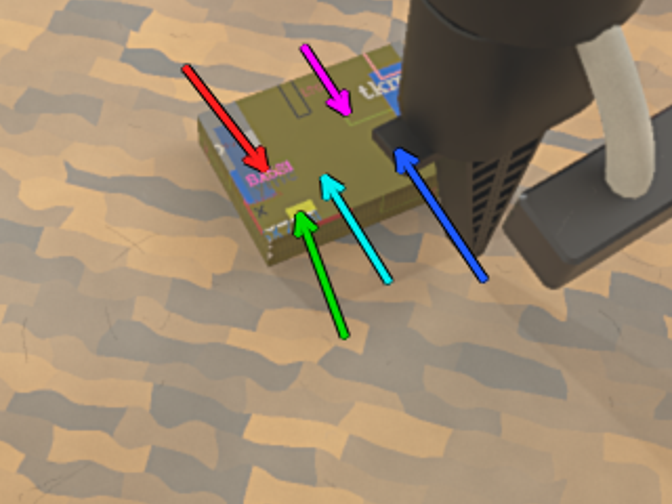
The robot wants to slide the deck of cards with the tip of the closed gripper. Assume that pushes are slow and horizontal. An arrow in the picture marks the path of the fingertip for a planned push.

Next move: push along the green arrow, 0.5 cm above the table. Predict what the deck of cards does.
It slides, and turns clockwise by about 15° (seen from above).

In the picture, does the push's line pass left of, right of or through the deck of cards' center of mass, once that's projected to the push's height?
Left of it

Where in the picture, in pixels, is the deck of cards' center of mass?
[337, 148]

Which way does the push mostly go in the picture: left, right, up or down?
up

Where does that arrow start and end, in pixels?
From [344, 335] to [300, 215]
